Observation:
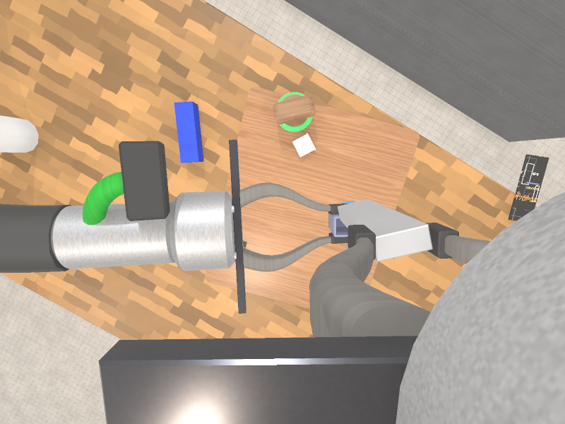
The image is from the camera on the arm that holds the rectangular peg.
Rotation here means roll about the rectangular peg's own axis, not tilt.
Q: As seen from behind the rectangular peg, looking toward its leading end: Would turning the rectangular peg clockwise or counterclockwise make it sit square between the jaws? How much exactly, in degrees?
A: clockwise, 12°

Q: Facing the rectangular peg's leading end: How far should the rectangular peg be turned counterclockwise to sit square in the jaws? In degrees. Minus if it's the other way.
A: 12

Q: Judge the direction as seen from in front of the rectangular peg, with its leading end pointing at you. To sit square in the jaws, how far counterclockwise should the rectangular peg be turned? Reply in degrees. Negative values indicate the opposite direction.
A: 12
